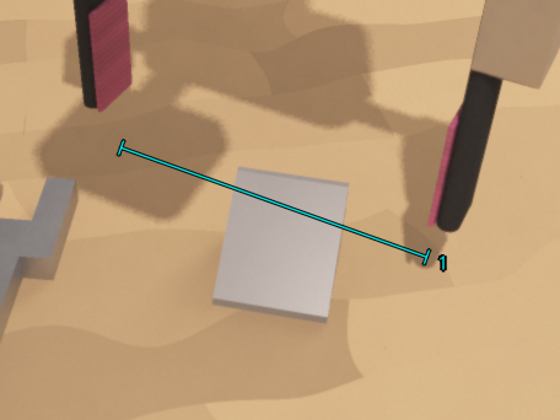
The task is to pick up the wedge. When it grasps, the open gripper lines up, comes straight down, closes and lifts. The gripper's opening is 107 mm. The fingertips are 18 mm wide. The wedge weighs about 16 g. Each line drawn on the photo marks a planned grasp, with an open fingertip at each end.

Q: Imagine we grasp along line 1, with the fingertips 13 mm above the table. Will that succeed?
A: Yes.
